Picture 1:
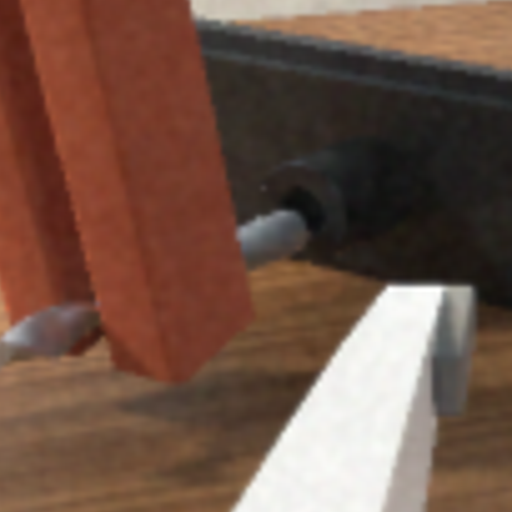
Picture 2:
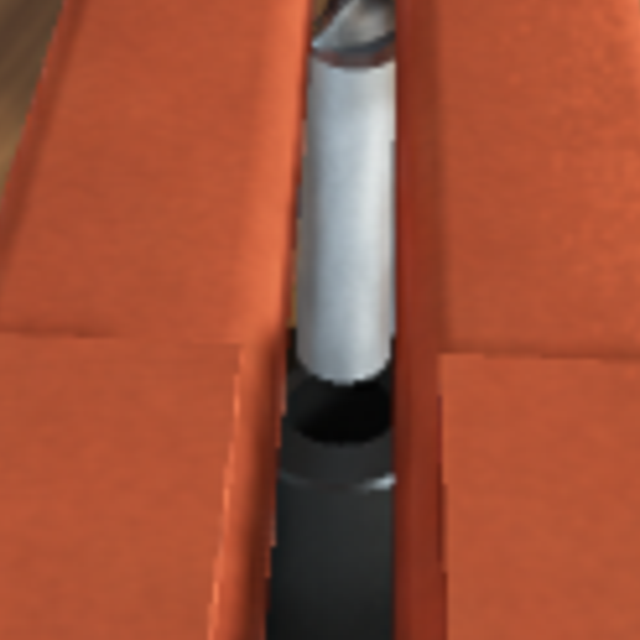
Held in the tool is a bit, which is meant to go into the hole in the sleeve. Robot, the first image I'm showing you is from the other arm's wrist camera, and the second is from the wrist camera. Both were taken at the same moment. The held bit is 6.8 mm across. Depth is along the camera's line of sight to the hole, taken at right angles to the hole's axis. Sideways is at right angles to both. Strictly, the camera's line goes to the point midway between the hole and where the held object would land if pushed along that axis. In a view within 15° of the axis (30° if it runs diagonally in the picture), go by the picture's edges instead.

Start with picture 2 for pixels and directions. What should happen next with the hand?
Move the bit 1.9 mm toward the viewer. Then slide it straight in.

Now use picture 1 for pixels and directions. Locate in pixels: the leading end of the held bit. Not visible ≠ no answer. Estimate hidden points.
(292, 229)

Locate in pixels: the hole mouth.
(301, 214)

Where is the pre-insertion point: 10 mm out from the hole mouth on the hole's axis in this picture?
(262, 230)

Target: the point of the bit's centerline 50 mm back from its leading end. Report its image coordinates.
(70, 325)

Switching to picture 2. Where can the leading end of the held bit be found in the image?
(342, 354)

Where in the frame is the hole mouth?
(340, 399)

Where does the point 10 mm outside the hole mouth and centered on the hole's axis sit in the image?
(345, 291)

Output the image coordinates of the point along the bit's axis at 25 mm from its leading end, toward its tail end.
(353, 74)

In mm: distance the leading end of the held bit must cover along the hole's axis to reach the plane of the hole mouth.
2.4 mm

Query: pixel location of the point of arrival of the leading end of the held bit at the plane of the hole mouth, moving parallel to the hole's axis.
(341, 379)

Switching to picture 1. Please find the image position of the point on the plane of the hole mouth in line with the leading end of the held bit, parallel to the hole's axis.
(301, 225)

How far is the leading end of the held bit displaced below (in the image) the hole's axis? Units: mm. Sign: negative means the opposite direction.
1.7
